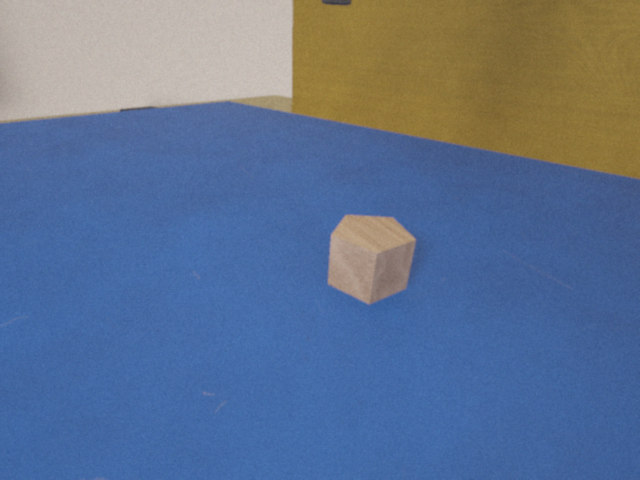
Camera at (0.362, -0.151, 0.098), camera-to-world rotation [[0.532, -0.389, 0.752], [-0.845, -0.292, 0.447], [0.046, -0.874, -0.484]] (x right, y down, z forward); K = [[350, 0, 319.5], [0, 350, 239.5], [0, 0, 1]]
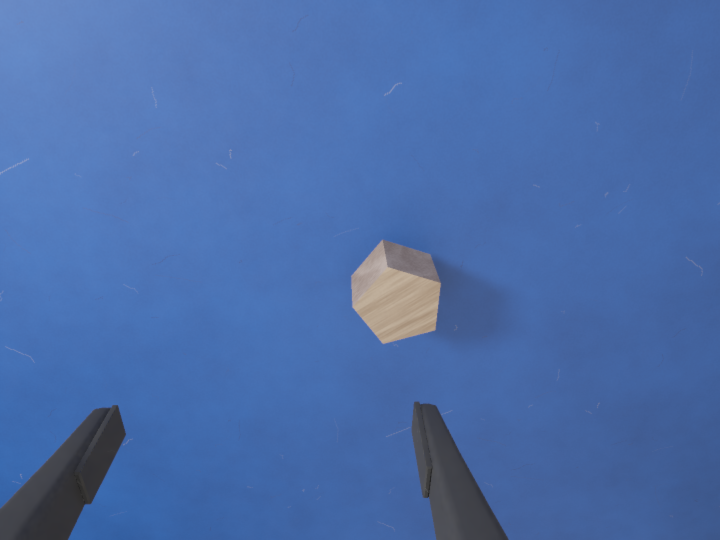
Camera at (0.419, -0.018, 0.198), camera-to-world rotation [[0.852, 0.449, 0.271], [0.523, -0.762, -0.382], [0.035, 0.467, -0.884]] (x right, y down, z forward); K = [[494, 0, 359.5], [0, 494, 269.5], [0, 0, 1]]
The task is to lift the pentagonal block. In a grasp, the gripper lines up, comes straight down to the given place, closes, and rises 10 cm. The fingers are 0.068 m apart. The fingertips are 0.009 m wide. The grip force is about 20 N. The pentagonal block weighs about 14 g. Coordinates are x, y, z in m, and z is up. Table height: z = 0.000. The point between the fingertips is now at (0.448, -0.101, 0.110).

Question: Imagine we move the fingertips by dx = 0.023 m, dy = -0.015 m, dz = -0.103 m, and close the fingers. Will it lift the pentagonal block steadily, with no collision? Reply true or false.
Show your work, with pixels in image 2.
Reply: Open fingertips: (252, 287) and (405, 287)
Their height above the table: 0.007 m
Way in: a finger hits the pentagonal block at (412, 301).
Answer: false

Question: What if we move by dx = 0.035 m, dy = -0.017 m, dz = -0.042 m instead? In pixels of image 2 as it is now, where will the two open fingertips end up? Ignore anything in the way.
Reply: (255, 398) and (452, 396)

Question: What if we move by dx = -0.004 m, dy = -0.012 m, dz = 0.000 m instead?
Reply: (91, 446) and (373, 442)

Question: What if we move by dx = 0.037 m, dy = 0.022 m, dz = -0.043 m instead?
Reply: (316, 316) and (530, 315)

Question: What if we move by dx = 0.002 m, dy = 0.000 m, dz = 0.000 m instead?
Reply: (130, 422) and (418, 418)
